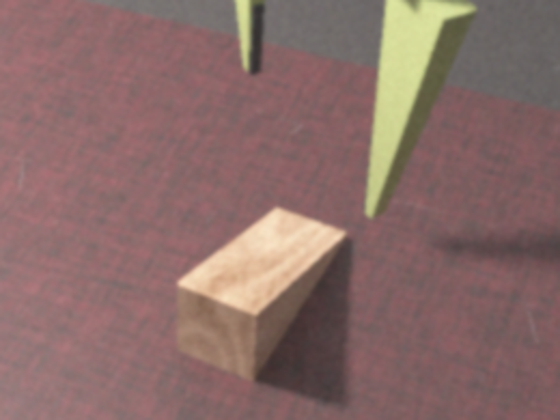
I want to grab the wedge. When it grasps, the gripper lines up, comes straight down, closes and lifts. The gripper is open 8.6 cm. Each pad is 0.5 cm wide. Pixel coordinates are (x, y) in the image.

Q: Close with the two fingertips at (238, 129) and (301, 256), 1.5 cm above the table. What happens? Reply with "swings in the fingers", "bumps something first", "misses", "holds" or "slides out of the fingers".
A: bumps something first
